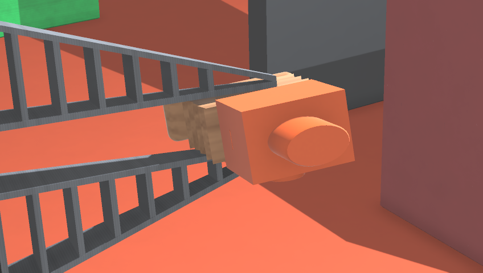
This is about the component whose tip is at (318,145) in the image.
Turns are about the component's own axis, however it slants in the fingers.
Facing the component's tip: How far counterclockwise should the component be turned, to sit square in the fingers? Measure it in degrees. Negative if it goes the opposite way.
-4
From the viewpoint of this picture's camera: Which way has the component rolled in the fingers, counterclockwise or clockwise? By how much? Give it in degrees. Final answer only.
counterclockwise, 4°
